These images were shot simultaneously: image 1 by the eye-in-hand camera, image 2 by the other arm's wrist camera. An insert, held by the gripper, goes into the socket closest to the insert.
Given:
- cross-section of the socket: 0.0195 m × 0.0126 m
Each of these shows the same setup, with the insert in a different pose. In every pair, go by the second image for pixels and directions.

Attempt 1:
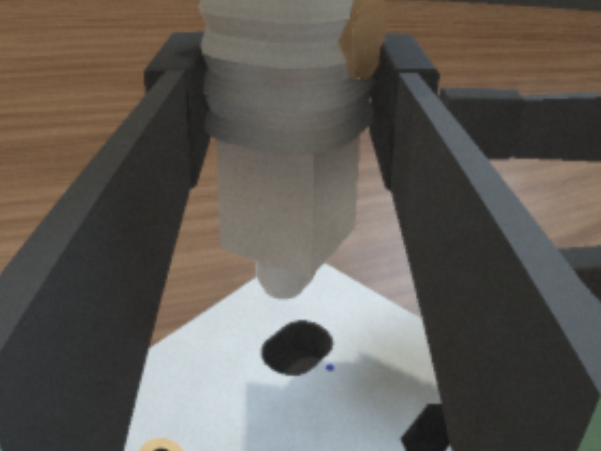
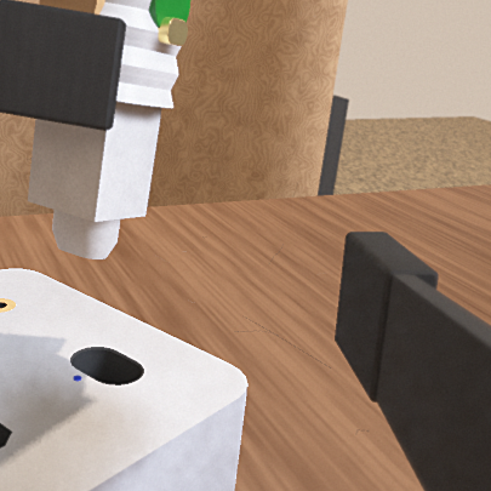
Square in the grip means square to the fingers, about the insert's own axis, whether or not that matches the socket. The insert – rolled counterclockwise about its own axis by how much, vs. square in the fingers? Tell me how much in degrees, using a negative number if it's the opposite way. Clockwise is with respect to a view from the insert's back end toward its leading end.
-28

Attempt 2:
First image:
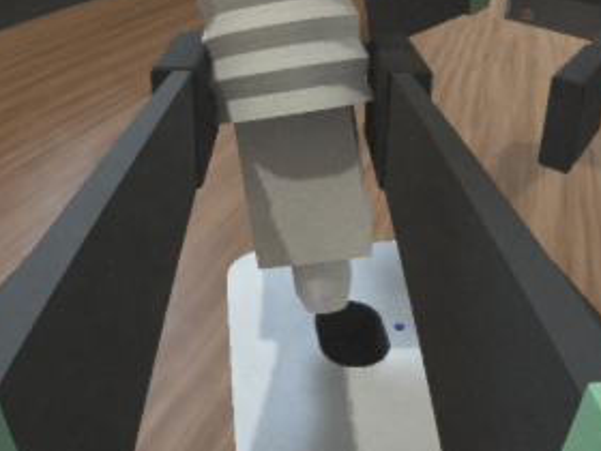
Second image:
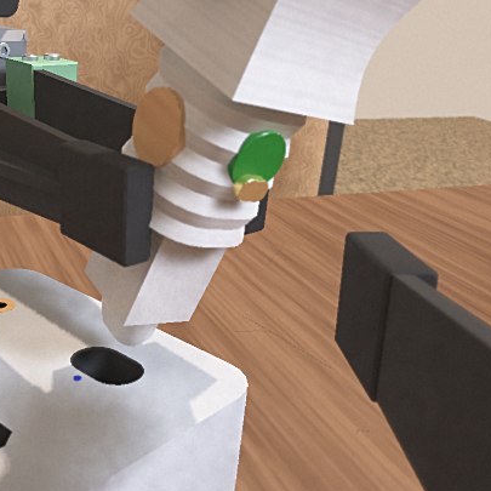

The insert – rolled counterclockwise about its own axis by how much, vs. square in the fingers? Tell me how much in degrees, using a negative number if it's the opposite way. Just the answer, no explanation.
-7

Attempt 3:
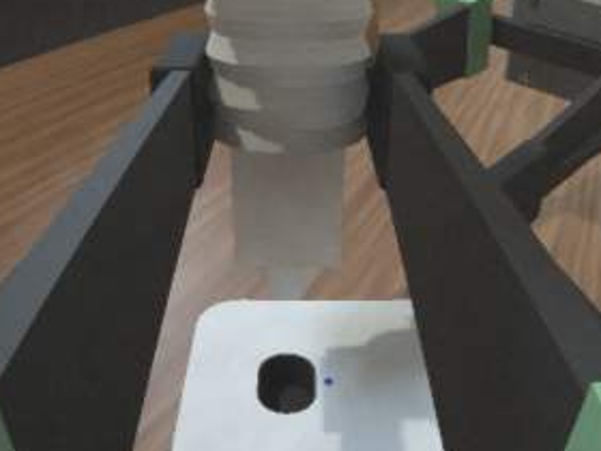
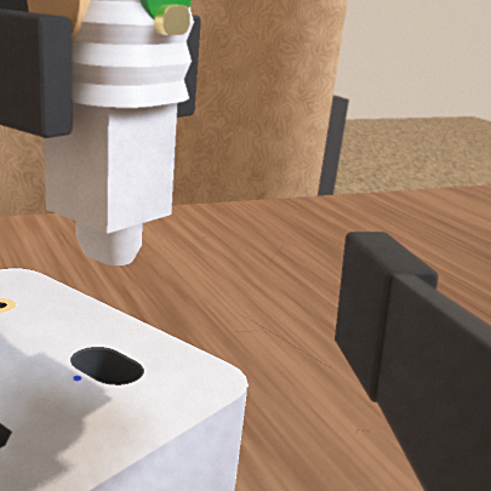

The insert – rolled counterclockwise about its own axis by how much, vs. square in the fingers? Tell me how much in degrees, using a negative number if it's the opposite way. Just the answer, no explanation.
0

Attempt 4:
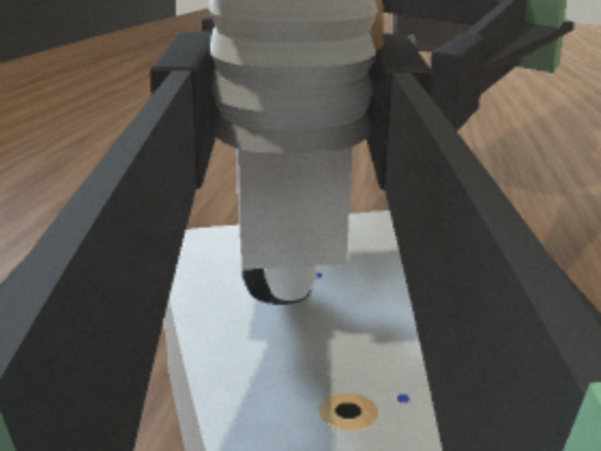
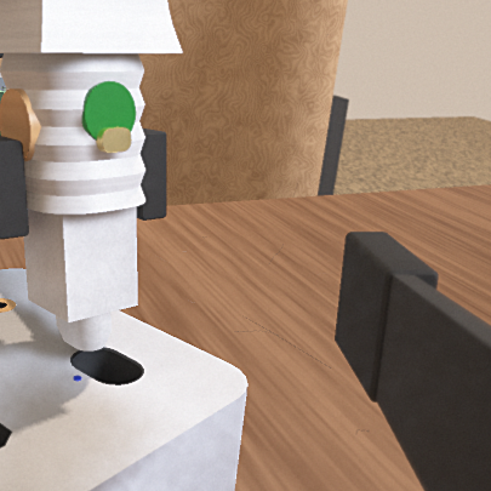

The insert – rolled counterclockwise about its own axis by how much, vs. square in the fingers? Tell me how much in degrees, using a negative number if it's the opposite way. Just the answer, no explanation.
6
